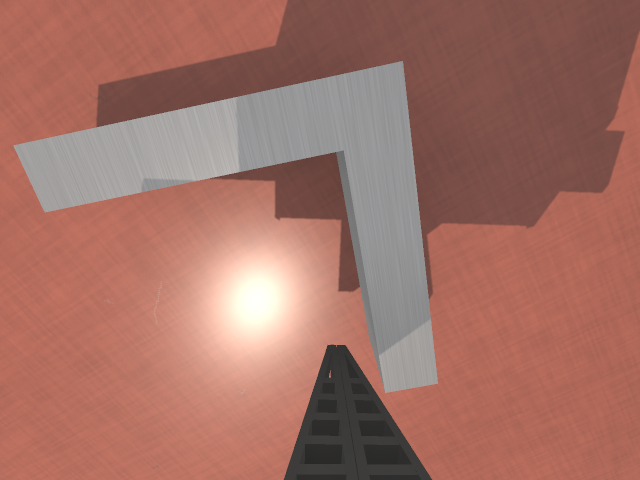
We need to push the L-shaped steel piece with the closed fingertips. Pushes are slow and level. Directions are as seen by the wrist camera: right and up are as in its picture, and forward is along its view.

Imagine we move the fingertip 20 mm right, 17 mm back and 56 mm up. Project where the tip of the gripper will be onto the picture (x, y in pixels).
(411, 173)

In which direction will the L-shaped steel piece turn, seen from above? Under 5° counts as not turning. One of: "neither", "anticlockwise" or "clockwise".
anticlockwise

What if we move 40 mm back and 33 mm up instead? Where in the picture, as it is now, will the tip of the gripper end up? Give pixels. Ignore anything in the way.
(346, 261)
